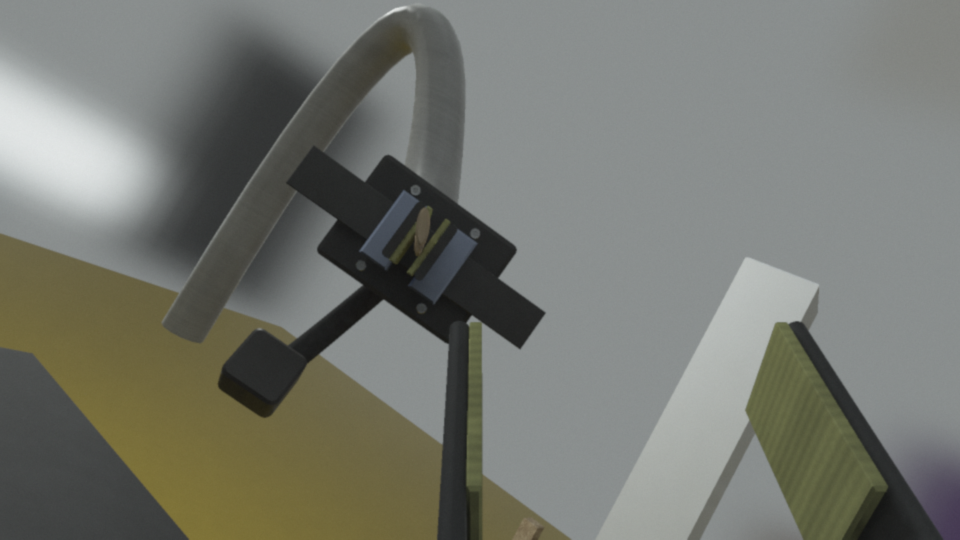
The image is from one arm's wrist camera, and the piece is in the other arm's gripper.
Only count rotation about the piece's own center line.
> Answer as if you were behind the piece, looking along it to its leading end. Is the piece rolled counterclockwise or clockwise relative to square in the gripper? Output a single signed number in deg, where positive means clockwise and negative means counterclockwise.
29
